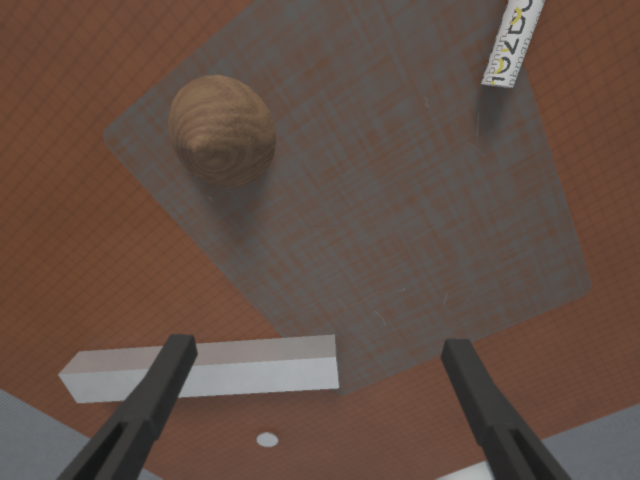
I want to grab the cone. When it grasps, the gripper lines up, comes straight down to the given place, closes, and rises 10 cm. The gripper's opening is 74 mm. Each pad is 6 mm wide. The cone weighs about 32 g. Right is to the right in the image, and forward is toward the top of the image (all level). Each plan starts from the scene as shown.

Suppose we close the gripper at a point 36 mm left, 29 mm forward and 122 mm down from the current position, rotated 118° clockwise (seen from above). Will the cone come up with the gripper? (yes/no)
no

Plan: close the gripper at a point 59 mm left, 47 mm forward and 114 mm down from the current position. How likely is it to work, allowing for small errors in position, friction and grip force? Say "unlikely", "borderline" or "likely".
borderline
